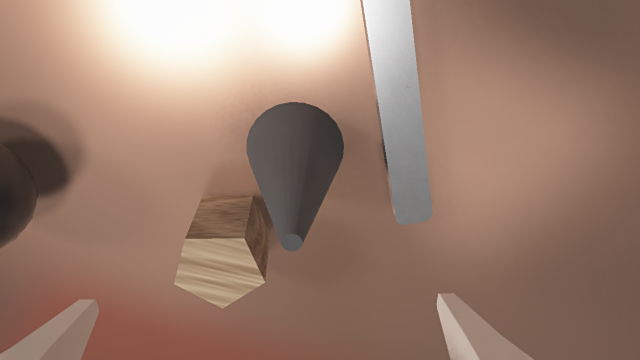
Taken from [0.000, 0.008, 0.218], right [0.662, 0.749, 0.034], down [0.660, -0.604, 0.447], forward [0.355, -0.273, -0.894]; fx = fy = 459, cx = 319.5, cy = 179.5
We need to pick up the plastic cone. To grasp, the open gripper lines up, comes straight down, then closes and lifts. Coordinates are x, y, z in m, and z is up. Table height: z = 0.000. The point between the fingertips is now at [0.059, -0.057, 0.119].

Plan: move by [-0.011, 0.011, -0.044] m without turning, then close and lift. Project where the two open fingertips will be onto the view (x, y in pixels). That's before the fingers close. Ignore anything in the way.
[141, 182] and [412, 179]

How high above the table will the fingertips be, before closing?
0.075 m

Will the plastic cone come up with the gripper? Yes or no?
No
